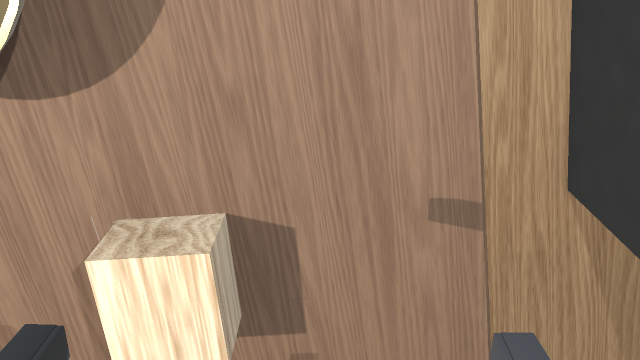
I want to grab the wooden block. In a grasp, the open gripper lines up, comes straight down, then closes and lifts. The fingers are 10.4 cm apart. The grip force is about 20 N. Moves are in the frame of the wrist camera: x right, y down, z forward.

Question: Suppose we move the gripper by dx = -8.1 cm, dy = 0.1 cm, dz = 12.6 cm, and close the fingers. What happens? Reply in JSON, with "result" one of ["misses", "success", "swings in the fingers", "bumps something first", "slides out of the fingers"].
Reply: {"result": "success"}

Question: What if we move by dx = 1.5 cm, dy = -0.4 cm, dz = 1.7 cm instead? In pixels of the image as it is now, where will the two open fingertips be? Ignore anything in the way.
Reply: (150, 308) and (524, 314)
